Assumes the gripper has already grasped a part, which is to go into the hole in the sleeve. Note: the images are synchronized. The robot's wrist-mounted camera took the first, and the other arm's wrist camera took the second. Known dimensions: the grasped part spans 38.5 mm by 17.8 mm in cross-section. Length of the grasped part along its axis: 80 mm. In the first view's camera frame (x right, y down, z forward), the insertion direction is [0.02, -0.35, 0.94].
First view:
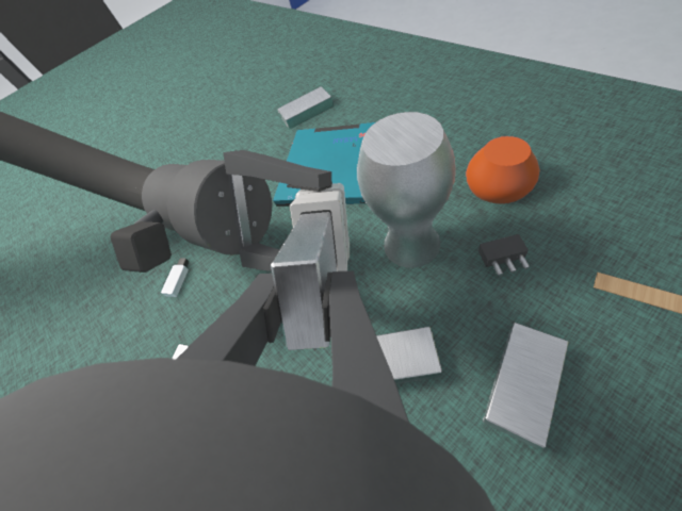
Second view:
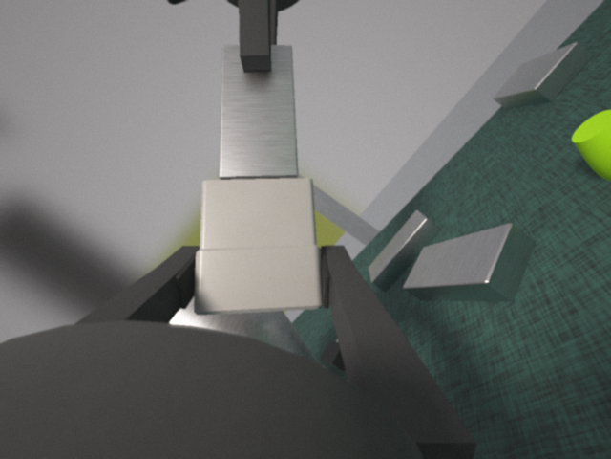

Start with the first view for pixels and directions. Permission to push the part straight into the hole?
Yes. It's lined up and straight, so slide it straight in.
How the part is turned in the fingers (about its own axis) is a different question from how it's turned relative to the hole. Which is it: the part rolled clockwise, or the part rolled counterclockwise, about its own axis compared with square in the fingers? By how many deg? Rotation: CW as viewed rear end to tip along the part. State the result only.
Counterclockwise, 3 degrees
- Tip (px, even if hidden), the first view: (319,243)
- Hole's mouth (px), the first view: (319,242)
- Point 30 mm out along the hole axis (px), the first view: (314,259)
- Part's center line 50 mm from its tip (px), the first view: (310,276)
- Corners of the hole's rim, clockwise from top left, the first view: (299,212), (331,209), (338,270), (308,272)
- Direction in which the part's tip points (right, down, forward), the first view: [0.02, -0.35, 0.94]
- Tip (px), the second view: (260,184)
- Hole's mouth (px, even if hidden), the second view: (260,191)
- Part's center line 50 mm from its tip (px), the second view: (259,101)
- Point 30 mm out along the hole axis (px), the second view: (260,138)
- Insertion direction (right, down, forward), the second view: [0.05, 0.97, -0.25]
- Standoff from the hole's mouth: 3.5 mm
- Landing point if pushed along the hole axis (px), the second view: (260,191)
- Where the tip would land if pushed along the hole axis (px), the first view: (319,241)
